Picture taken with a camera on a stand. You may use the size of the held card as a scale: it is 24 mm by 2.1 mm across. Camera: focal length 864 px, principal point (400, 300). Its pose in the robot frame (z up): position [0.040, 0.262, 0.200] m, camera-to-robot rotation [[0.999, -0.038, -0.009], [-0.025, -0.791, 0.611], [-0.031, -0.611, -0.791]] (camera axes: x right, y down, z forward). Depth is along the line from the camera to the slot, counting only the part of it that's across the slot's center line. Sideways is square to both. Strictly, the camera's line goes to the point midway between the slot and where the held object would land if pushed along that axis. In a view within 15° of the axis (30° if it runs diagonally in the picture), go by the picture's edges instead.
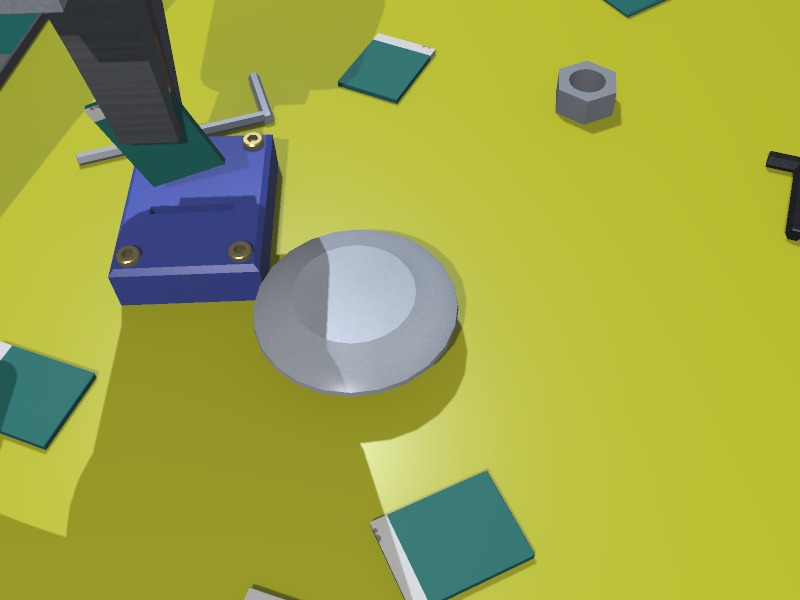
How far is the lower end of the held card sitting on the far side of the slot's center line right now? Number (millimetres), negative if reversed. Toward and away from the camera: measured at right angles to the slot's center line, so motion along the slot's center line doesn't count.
3.5
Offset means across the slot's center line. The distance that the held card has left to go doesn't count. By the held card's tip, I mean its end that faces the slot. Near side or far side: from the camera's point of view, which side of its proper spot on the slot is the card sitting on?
Far side
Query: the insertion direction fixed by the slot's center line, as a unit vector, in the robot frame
[0.00, 0.00, -1.00]
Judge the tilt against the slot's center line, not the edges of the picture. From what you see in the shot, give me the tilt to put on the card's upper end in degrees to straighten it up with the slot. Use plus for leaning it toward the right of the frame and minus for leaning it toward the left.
20°
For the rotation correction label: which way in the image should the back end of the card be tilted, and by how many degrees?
Right, 20°
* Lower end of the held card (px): (189, 173)
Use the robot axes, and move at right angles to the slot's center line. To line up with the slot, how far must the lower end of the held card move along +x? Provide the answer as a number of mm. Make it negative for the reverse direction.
-1.1
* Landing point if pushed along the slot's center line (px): (197, 198)
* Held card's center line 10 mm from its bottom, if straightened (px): (181, 147)
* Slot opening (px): (192, 208)
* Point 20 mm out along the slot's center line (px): (176, 158)
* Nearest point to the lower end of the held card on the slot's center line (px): (184, 183)
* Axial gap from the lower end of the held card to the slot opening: 10.4 mm
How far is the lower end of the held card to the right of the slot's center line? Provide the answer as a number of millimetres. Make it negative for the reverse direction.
2.3
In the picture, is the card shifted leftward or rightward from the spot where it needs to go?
It's shifted rightward.
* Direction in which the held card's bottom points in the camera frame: [0.38, 0.54, 0.75]
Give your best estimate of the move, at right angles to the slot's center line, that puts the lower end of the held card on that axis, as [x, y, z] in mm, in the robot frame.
[-1.1, -4.1, 0.0]
